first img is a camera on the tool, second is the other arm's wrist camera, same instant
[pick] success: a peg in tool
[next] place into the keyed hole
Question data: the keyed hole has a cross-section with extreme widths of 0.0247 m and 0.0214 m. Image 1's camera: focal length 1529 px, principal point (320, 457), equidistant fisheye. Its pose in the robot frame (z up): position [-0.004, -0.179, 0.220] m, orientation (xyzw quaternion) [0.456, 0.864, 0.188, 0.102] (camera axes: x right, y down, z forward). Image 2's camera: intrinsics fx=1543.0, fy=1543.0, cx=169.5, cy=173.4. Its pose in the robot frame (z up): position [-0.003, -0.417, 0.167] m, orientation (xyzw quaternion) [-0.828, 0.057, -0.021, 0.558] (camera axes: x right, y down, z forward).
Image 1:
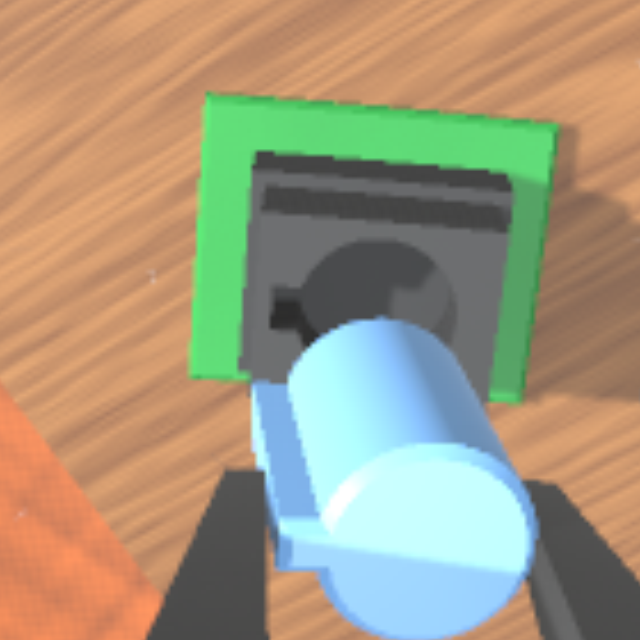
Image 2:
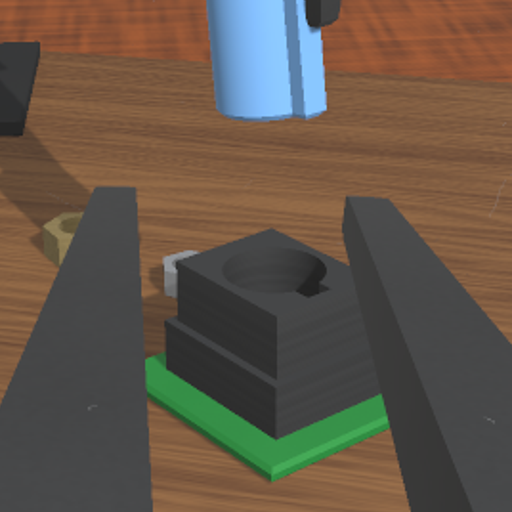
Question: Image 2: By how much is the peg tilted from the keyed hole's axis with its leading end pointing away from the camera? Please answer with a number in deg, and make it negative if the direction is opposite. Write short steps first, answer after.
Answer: If it were straight, the peg would be seen about 70° from end-on
It's seen about 75° from end-on
Its tail end leans 75 - 70 = 5° away from the camera, so its leading end points towards the camera
=> -5
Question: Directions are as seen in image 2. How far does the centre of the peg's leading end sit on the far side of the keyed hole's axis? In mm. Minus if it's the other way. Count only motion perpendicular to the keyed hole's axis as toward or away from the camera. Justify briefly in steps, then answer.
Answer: Image 2: leading end at (269, 108), keyed hole at (274, 269)
Image 1: leading end at (374, 403), keyed hole at (376, 316)
Let g be the gap along the axis, d the offset away from image 2's camera, and s the offset to the right in image 2
s ≈ -0.9 mm
In image 2 it looks 31.2 mm out along the axis: 0.9 g + 0.43 d = 31.2
In image 1 it looks -1.1 mm across the axis (right is positive): 0.64 d - 0.77 s = -1.1
Solving: g = 36.0 mm, d = -2.8 mm
=> -2.8
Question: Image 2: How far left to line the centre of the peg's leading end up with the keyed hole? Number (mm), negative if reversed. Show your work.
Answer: Leading end at (269, 108), keyed hole at (274, 269)
Gap along the axis ≈ 36.0 mm
Pushed straight in, it lands at (269, 275)
Its miss has a component of 4.2 px left
Scale that way ≈ 4.92 px/mm
Offset = 4.2 / 4.92 = 0.9 mm
=> -0.9
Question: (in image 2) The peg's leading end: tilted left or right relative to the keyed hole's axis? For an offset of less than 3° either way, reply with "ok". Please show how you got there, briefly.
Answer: Leading end at (269, 108)
10 mm back along its center line: (265, 58)
If it were straight, that would be at (269, 59)
The difference has a component of 4.1 px left
At about 5.22 px/mm, that's 4.1 / 5.22 = 0.8 mm
Its tail end leans asin(0.8 / 10) = 5° that way, so its leading end points right
=> Right
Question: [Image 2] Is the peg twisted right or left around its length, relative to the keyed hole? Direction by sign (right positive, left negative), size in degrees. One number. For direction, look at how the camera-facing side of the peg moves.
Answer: +1
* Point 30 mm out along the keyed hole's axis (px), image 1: (384, 403)
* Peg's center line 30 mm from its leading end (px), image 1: (421, 530)
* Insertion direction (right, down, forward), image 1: [0.01, -0.42, 0.91]
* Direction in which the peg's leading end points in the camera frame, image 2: [0.10, 0.95, 0.29]
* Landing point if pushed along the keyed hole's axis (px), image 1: (366, 297)
